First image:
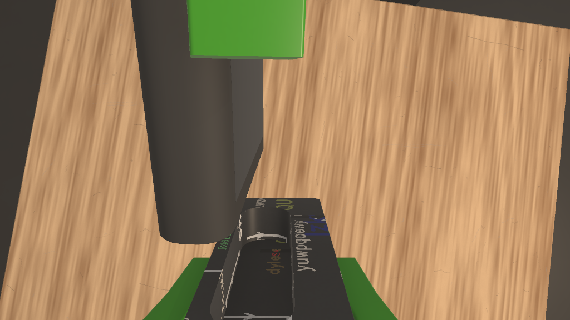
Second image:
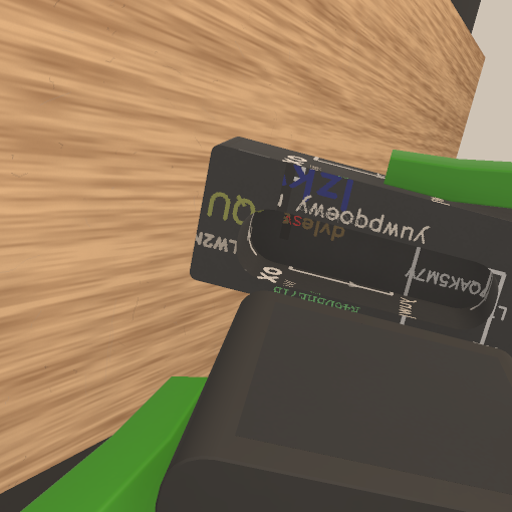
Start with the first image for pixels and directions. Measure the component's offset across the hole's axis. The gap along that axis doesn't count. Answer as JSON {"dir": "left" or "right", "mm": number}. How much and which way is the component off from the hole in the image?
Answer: {"dir": "left", "mm": 9}
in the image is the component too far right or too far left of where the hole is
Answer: too far left
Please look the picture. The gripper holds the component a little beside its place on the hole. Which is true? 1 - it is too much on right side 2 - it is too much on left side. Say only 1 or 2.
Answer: 2
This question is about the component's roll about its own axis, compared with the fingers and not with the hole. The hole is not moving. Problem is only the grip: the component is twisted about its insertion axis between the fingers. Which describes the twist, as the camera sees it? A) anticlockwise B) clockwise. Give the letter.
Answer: B
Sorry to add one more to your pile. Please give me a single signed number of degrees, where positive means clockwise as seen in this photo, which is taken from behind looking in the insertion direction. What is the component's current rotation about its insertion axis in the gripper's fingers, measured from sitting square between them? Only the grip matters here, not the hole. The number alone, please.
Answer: 17
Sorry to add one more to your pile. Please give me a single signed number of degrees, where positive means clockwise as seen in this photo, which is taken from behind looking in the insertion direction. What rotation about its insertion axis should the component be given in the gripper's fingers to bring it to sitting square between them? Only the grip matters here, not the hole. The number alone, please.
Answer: -17
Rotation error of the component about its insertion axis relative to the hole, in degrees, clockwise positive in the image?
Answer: +3
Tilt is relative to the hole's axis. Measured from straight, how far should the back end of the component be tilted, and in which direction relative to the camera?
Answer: 6°, away from the camera
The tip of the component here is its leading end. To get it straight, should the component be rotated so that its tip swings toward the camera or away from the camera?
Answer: Toward the camera
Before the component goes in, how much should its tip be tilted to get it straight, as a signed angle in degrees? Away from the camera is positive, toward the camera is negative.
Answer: -6°
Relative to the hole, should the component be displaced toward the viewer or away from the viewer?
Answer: Away from the viewer
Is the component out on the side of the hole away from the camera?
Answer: No
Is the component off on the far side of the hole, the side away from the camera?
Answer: No
